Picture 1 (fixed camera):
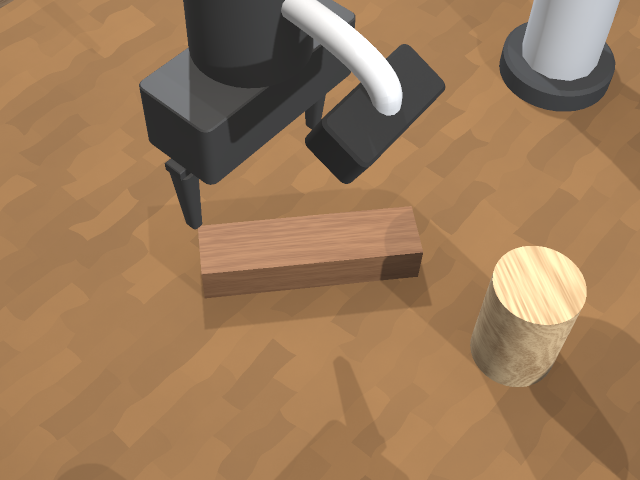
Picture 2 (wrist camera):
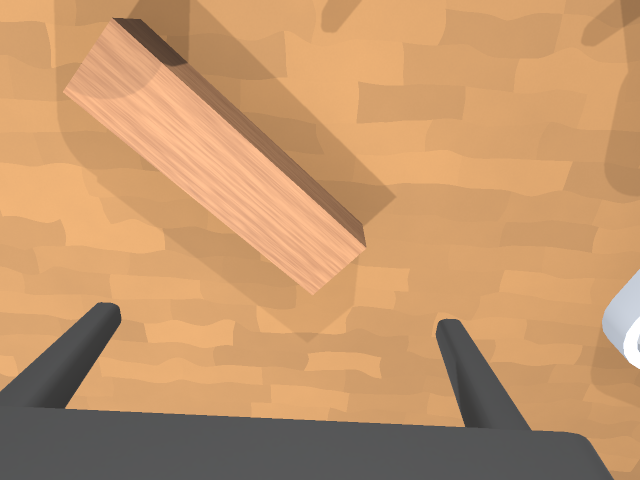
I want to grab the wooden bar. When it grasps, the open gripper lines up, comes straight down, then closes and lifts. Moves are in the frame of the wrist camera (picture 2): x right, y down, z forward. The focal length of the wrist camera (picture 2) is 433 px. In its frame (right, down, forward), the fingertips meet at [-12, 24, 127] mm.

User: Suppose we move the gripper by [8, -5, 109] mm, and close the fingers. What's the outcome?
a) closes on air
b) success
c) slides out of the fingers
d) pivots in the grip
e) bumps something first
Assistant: c
